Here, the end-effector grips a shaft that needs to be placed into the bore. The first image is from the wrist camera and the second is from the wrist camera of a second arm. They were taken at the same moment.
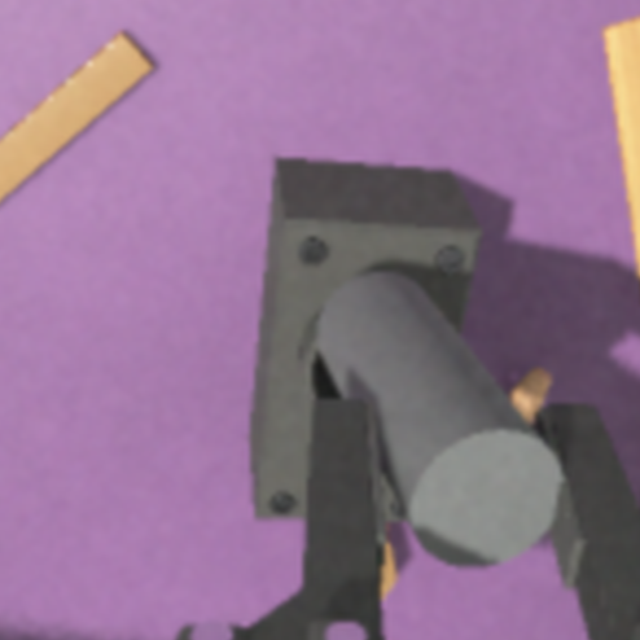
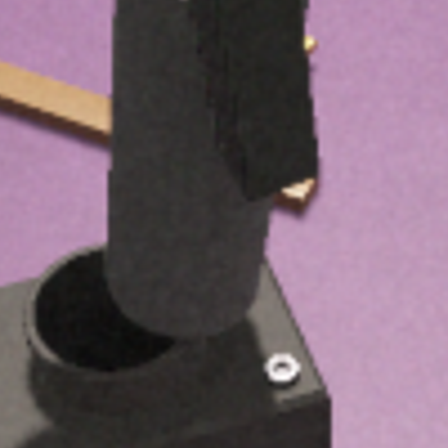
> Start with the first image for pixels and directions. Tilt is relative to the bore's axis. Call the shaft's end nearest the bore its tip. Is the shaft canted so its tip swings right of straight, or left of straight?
Left
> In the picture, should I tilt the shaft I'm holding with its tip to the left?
No
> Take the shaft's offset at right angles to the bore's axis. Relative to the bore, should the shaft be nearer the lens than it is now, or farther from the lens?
Farther
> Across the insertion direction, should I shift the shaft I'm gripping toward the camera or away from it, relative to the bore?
I should shift it away from the camera.
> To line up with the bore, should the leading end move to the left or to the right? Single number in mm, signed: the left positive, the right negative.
3
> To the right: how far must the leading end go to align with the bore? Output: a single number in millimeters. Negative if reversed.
-3
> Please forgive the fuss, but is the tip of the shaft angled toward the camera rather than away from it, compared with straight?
No
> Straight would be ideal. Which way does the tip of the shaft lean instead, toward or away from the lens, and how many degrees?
Away from the lens, 5°
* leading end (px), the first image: (375, 328)
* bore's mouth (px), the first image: (370, 373)
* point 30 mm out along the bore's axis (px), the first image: (393, 469)
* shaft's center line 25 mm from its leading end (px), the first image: (414, 388)
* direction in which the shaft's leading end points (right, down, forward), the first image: [-0.23, -0.45, 0.87]
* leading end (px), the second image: (183, 275)
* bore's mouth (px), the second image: (112, 307)
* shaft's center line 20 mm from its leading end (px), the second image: (192, 182)
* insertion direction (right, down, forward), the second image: [-0.02, 0.51, 0.86]
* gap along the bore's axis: 2 mm
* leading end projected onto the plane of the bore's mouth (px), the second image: (184, 284)
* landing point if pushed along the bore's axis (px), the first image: (374, 323)
